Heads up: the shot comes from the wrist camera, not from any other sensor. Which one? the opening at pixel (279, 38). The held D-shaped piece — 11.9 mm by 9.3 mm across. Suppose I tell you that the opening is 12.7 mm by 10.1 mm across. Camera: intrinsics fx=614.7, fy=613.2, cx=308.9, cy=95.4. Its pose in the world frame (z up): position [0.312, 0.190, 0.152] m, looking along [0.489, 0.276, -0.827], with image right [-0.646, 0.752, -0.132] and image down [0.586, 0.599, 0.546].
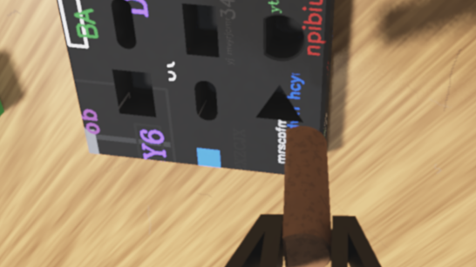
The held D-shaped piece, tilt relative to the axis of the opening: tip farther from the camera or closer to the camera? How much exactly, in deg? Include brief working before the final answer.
If it were straight, the held D-shaped piece would be seen about 39° from end-on
It's seen about 41° from end-on
Its rear end leans 41 - 39 = 2° farther from the camera, so its tip points closer to the camera
Final answer: closer, 2°

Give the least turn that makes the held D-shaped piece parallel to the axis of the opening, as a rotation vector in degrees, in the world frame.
[8, 3, 0]

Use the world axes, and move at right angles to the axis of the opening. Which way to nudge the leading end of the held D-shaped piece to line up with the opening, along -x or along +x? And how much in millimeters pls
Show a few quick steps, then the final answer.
Move right ≈ -12.4 mm, along [-0.44, 0.90, 0.00]
Move farther from the camera ≈ -10.4 mm, along [0.90, 0.44, 0.00]
x: -12.4 × -0.44 + -10.4 × 0.9 = -3.9 mm
Final answer: -x, 3.9 mm

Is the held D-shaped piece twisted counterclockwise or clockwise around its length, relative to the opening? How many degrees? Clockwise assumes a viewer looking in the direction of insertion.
counterclockwise, 3°

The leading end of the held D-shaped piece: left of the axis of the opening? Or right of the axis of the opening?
right

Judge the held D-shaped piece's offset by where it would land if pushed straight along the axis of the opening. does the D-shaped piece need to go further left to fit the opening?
yes

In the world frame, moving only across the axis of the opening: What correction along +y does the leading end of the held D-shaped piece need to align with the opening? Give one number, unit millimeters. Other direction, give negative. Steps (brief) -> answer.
Move right ≈ -12.4 mm, along [-0.44, 0.90, 0.00]
Move farther from the camera ≈ -10.4 mm, along [0.90, 0.44, 0.00]
y: -12.4 × 0.9 + -10.4 × 0.44 = -15.7 mm
Final answer: -15.7

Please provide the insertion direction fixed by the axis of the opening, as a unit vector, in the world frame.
[0.00, 0.00, -1.00]

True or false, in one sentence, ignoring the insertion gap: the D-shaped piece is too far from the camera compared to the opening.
True, it is too far from the camera.

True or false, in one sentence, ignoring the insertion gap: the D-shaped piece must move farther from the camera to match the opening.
False, it must not move farther from the camera.

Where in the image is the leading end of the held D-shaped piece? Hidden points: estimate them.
[301, 143]

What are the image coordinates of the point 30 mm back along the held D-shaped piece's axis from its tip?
[301, 245]

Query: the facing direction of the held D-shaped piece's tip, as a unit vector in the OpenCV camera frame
[-0.01, -0.60, 0.80]

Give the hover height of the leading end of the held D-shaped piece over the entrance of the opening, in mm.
26.5 mm

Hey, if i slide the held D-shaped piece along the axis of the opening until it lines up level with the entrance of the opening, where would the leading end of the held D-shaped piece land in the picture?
[315, 83]

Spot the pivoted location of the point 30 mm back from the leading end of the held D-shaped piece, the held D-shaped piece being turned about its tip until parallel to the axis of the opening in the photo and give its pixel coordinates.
[279, 238]

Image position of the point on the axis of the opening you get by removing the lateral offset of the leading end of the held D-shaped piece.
[259, 93]

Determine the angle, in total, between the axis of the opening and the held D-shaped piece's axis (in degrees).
9°
